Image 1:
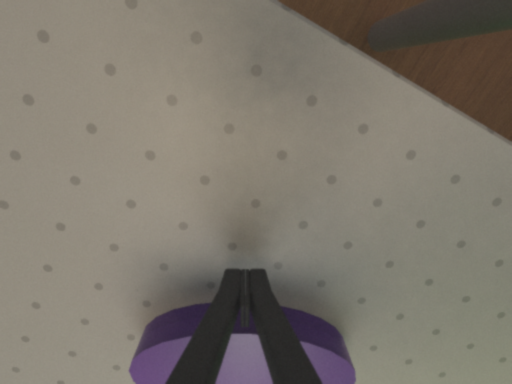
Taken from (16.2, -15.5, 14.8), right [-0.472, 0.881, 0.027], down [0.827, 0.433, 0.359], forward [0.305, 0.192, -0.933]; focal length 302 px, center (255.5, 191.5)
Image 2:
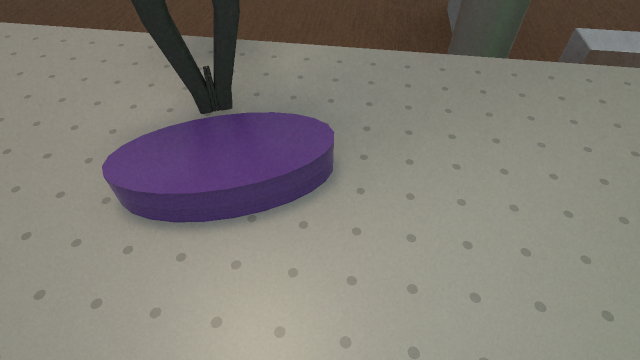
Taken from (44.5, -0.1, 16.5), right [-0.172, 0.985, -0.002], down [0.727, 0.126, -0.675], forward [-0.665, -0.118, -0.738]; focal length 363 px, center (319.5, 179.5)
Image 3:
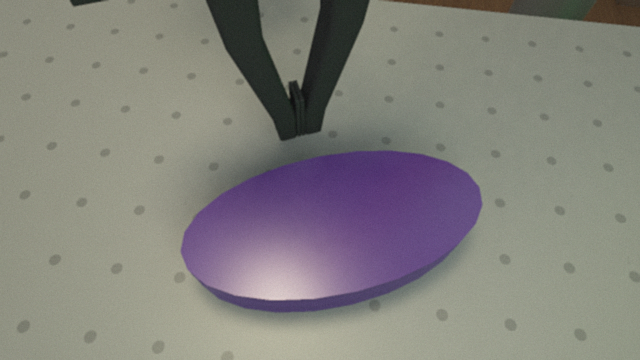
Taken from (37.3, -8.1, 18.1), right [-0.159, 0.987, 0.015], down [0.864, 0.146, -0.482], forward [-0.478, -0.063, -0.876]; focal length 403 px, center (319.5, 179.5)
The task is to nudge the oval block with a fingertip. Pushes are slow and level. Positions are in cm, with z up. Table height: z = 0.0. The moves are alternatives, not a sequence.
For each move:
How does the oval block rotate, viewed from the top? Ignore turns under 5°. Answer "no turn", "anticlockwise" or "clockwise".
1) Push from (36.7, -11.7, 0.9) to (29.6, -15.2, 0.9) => clockwise
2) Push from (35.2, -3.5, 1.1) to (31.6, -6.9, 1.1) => no turn
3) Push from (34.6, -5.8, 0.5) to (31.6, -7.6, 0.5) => no turn
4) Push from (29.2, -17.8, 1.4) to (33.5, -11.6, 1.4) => anticlockwise
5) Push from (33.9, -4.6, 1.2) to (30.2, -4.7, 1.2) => anticlockwise
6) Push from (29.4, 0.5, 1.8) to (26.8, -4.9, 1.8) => anticlockwise
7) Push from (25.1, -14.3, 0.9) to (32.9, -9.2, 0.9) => anticlockwise
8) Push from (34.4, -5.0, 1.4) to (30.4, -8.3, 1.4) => no turn
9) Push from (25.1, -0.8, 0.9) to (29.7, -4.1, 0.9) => clockwise
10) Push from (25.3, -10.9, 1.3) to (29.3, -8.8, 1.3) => no turn
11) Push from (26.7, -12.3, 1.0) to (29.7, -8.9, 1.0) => no turn
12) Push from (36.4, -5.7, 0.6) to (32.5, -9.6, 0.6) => clockwise
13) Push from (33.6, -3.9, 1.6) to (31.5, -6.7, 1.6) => no turn
